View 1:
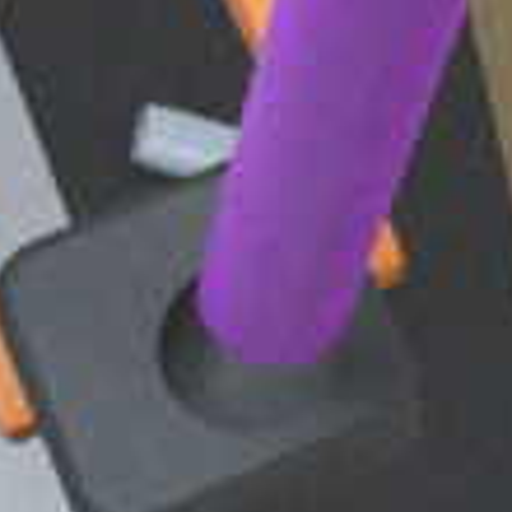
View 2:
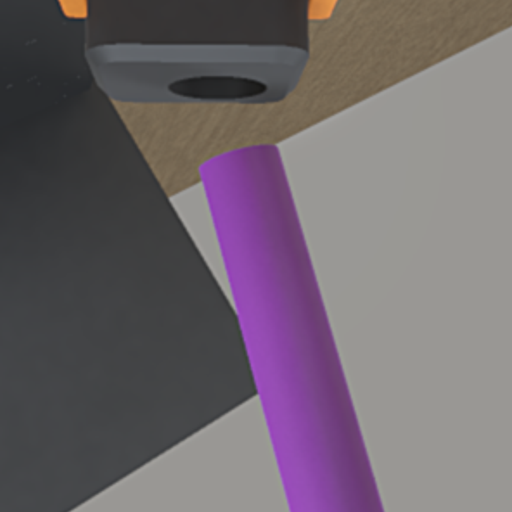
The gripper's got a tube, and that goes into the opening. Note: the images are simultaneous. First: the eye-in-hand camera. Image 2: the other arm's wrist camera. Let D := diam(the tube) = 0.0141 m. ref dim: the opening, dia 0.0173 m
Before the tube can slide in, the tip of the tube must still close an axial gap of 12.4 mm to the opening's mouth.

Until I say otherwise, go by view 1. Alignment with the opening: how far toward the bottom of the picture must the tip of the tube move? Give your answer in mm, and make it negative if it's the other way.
1.4
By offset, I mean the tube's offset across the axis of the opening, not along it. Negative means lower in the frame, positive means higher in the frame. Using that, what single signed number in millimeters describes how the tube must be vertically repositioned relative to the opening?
-1.4 mm
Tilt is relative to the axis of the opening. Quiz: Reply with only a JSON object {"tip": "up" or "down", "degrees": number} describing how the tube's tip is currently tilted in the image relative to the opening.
{"tip": "down", "degrees": 11}
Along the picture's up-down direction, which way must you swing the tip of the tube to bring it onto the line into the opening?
Upward
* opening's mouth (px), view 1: (245, 344)
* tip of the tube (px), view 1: (273, 297)
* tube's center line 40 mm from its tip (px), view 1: (344, 76)
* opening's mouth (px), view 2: (217, 88)
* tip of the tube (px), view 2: (238, 159)
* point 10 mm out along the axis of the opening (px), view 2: (217, 145)
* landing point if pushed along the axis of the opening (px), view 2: (238, 88)
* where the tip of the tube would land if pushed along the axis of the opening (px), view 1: (281, 331)
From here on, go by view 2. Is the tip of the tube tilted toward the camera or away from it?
away
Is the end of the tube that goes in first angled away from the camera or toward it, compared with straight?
away
